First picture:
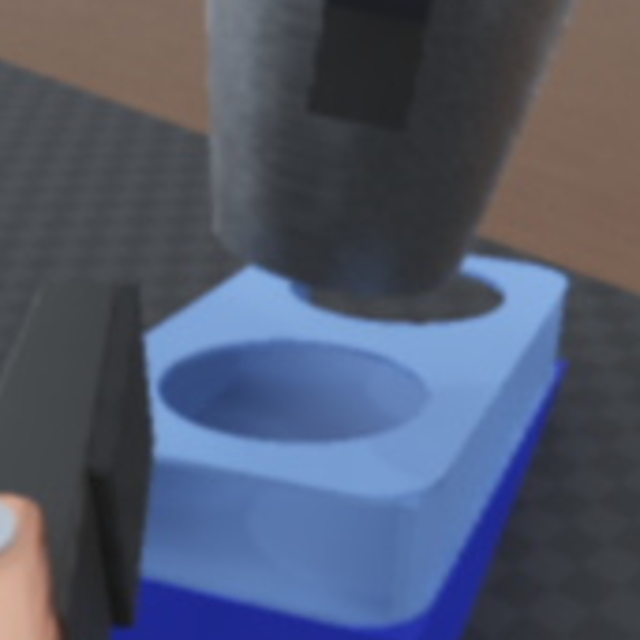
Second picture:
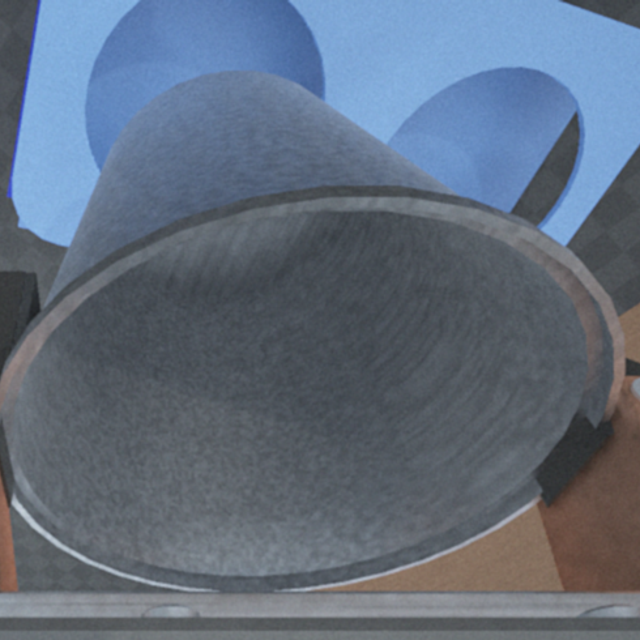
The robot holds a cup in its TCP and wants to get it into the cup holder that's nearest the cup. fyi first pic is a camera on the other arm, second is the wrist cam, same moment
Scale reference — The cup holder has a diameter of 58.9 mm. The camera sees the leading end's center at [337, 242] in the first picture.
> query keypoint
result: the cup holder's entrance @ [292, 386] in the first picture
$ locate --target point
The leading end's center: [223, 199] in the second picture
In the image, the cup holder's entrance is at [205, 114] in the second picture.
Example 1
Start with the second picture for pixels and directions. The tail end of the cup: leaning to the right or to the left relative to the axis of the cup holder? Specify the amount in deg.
5° left
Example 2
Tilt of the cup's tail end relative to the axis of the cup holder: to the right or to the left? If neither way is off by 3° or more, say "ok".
Left
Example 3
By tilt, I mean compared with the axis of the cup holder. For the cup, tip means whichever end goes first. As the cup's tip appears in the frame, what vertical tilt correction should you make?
Tip tilted down
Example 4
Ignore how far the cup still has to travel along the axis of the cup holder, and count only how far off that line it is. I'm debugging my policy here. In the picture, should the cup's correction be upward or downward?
Upward
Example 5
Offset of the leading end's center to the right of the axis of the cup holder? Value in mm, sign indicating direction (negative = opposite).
-2.4
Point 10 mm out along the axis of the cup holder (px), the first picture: [294, 343]
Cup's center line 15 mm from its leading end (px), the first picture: [350, 171]
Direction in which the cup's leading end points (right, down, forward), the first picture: [-0.16, 0.85, 0.51]
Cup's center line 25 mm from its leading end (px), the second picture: [240, 270]
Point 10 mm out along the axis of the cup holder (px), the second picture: [214, 126]
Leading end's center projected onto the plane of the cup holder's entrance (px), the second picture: [193, 149]
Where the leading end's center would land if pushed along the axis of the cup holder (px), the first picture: [329, 393]
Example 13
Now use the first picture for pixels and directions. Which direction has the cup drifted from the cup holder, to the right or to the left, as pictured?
It has drifted to the right.
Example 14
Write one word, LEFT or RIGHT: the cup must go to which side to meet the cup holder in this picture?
LEFT
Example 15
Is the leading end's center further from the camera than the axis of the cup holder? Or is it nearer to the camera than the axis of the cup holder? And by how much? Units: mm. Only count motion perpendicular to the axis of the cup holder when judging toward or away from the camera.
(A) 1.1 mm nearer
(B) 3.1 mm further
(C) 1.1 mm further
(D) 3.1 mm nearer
D
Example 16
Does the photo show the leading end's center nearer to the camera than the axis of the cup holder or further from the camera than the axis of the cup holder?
Nearer
